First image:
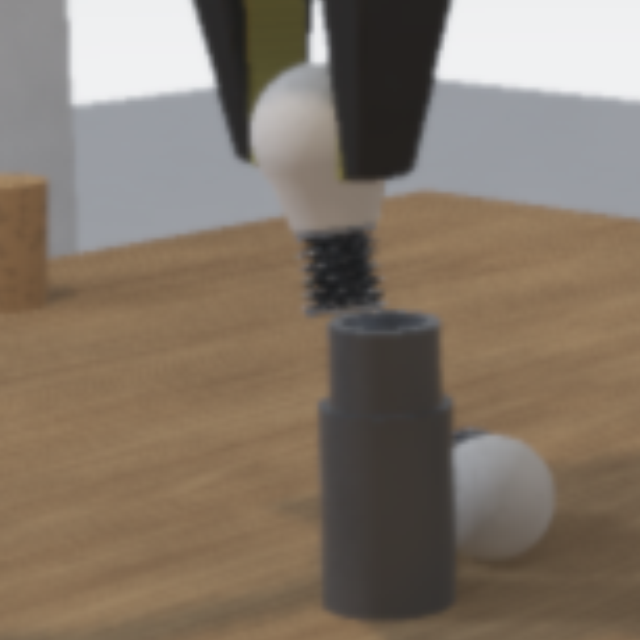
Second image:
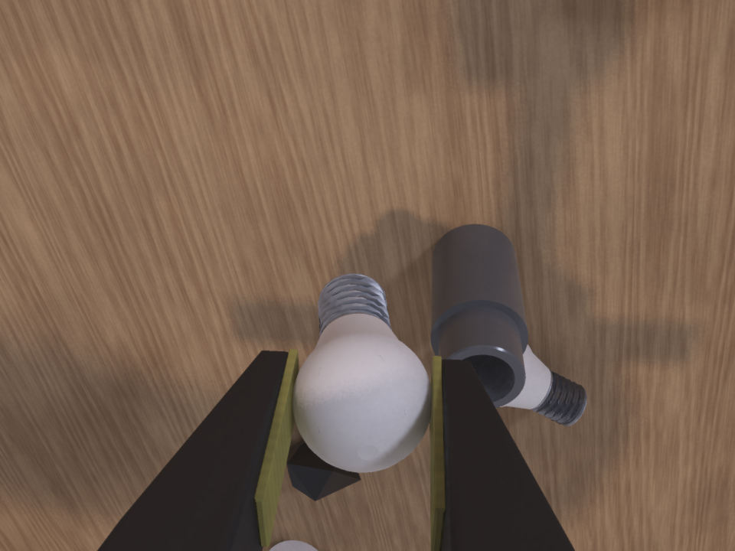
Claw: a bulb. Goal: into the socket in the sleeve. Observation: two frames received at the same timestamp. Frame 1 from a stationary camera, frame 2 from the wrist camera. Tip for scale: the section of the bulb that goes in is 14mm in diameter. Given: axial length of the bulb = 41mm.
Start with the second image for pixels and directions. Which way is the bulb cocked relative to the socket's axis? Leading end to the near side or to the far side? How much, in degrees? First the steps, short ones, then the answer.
If it were straight, the bulb would be seen about 36° from end-on
It's seen about 36° from end-on
Its tail end leans 36 - 36 = 0°
Answer: 0°
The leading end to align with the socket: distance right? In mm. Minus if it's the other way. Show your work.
Leading end at [351, 299], socket at [481, 379]
Gap along the axis ≈ 10.2 mm
Pushed straight in, it lands at [356, 271]
Its miss has a component of 128.8 px left
Scale that way ≈ 4.48 px/mm
Offset = 128.8 / 4.48 = 28.8 mm
Answer: 28.8
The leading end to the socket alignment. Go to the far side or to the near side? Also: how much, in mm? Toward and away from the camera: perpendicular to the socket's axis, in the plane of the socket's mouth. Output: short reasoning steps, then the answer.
The second image: leading end at [351, 299], socket at [481, 379]
The first image: leading end at [345, 311], socket at [384, 321]
Let g be the gap along the axis, d the offset away from the second image's camera, and s the offset to the right in the second image
s ≈ -28.8 mm
In the second image it looks -17.3 mm out along the axis: 0.67 g + 0.74 d + 0.09 s = -17.3
In the first image it looks 1.7 mm out along the axis: 0.98 g + 0.12 d + 0.16 s = 1.7
Solving: g = 10.0 mm, d = -28.9 mm
Answer: Far side, 28.9 mm
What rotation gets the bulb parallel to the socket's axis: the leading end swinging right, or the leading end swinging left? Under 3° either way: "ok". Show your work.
Leading end at [351, 299]
30 mm back along its center line: [363, 403]
If it were straight, that would be at [333, 403]
The difference has a component of 29.0 px right
At about 5.9 px/mm, that's 29.0 / 5.9 = 4.9 mm
Its tail end leans asin(4.9 / 30) = 9° that way, so its leading end points left
Answer: Right
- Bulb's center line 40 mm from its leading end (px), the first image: [317, 67]
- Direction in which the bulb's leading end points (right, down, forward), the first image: [0.11, 0.99, 0.05]
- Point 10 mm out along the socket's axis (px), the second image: [484, 410]
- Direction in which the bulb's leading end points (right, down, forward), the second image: [-0.08, -0.55, 0.83]
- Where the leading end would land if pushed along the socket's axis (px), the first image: [346, 372]
